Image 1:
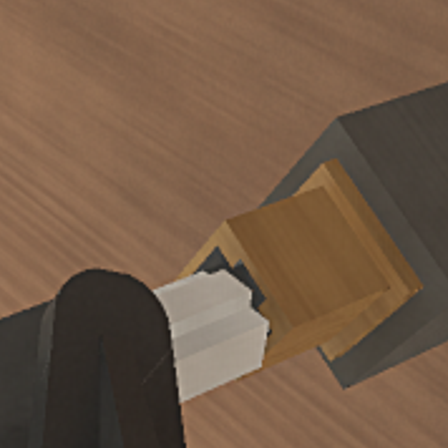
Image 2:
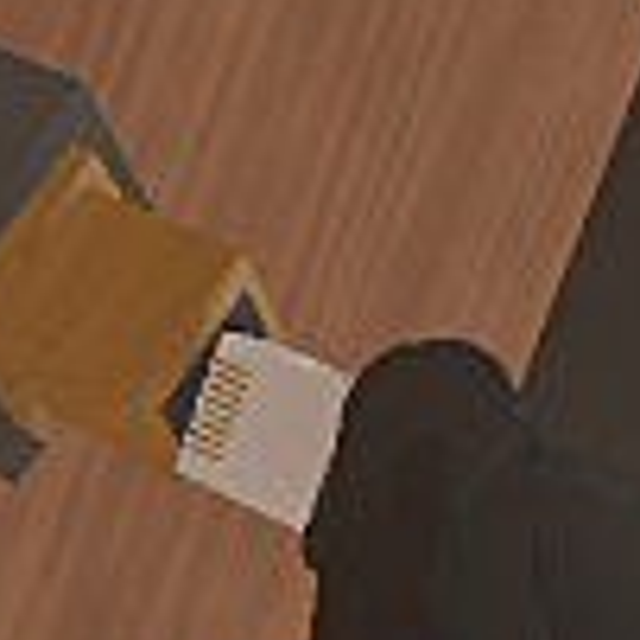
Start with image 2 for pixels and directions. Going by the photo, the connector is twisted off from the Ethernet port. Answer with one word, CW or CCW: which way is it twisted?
CCW

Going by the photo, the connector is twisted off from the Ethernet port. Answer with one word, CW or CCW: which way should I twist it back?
CW

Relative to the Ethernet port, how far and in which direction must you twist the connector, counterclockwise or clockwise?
Twist it 28° clockwise.

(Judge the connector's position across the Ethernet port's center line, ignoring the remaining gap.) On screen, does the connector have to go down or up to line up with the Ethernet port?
Up

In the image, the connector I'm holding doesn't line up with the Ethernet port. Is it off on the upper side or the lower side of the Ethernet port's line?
lower

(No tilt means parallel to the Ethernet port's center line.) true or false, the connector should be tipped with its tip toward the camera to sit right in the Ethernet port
true

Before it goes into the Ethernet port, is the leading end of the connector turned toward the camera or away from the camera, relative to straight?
away
